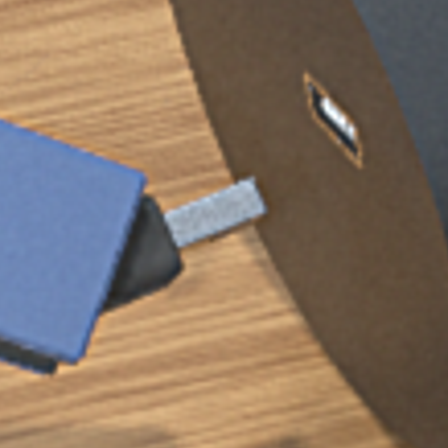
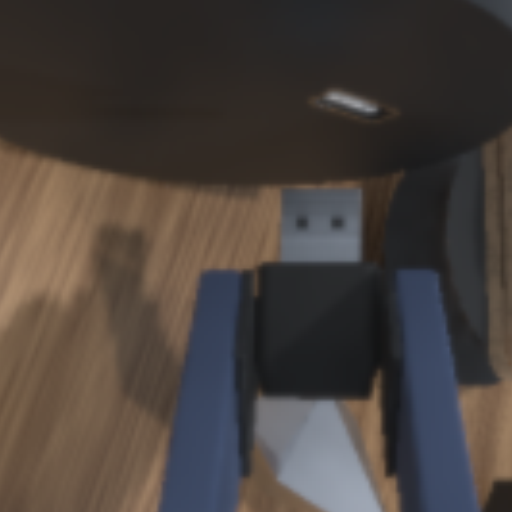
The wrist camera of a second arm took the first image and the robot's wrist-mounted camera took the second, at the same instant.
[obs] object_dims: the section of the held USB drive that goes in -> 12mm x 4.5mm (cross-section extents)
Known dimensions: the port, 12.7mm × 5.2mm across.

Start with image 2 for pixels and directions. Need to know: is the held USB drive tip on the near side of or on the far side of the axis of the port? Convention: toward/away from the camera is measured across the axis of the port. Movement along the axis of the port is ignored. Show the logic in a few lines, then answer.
Image 2: leading end at (320,191), port at (354,106)
Image 1: leading end at (252,202), port at (333,119)
Let g be the gap along the axis, d the offset away from image 2's camera, and s the offset to the right in image 2
s ≈ -5.2 mm
In image 2 it looks 13.0 mm out along the axis: 0.93 g + 0.36 d + 0.01 s = 13.0
In image 1 it looks 5.4 mm across the axis (down is positive): 1.0 d - 0.08 s = 5.4
Solving: g = 12.1 mm, d = 5.0 mm
=> far side

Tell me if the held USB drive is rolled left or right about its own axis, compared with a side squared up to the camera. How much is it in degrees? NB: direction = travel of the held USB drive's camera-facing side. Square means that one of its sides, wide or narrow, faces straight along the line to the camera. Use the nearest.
3° left

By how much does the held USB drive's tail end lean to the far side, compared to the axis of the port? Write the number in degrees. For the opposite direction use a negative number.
-1

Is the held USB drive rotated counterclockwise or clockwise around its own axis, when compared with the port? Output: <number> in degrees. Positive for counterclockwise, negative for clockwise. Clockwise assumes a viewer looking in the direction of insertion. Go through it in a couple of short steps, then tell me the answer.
Across its leading end, its midline runs from (282,191) to (359,192)
Matched to the port, that would run from (290,183) to (349,199)
So it's rolled about 43° counterclockwise
=> 43

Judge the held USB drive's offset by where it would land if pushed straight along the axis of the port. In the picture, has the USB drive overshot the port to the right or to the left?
It has overshot to the left.
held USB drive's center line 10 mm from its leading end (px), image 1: (176,234)
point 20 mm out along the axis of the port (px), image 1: (181,183)
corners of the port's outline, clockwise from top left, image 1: (307,77), (353,128), (360,162), (314,112)
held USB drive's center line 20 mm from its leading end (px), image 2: (318,321)
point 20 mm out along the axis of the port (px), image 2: (355,234)
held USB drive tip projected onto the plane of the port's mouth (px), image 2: (321,118)
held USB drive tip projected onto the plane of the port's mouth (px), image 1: (340,164)
